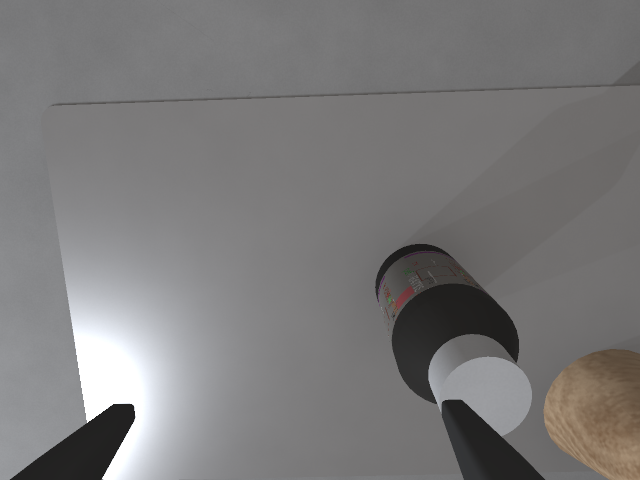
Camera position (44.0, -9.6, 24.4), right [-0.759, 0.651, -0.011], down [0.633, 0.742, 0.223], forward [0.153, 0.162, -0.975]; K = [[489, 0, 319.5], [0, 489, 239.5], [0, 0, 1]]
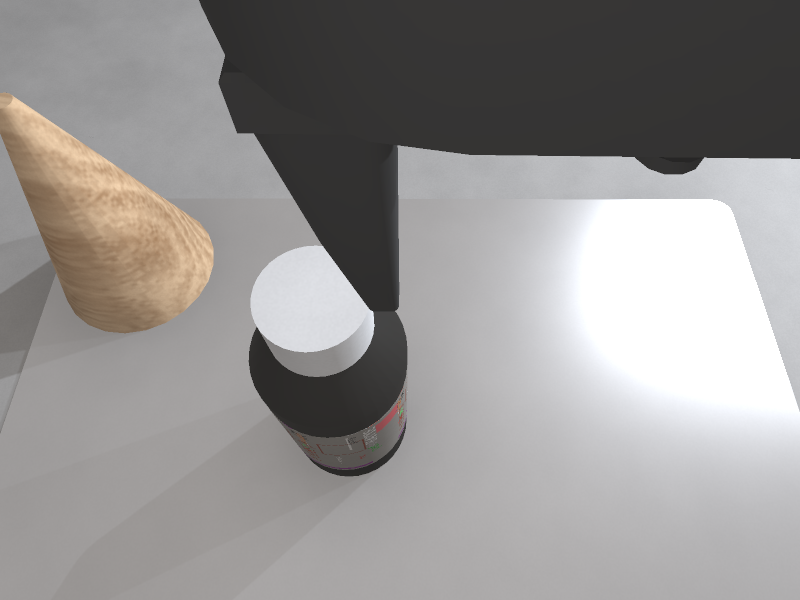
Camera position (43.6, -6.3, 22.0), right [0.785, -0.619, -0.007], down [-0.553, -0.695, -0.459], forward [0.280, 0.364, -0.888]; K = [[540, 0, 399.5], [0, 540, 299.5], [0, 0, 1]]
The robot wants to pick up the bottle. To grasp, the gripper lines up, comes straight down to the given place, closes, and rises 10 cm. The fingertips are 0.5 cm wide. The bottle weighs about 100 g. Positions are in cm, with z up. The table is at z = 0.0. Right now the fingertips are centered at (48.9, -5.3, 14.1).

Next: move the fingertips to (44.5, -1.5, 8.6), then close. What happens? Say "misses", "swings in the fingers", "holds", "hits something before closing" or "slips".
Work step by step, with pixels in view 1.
Open fingertips: (362, 322) and (573, 319)
Their height above the table: 8.6 cm
Way in: clear.
The fingers overlap it by 2.3 cm from their tips.
They meet a corner or a slope.
That's too steep for friction to hold.
Answer: slips

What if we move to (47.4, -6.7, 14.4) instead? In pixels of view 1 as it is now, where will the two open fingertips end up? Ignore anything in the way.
(126, 338) and (456, 333)

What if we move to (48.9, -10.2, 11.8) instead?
(35, 234) and (306, 230)

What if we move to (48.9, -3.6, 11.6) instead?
(208, 402) and (456, 399)

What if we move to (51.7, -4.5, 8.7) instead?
(151, 386) and (354, 384)

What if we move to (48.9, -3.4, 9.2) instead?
(229, 368) and (442, 365)
